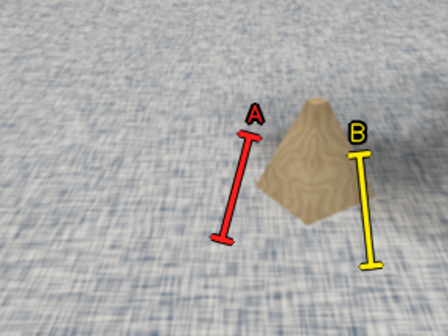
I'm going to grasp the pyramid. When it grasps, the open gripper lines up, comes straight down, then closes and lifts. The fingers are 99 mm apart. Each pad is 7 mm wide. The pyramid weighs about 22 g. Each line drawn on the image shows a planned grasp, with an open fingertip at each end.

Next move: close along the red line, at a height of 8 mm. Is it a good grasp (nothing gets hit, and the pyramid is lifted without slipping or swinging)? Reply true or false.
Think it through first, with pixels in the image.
Open fingertips: (221, 239) and (249, 136)
Way in: clear.
Between the pads: nothing. They close 9 mm to the side of it.
Answer: false
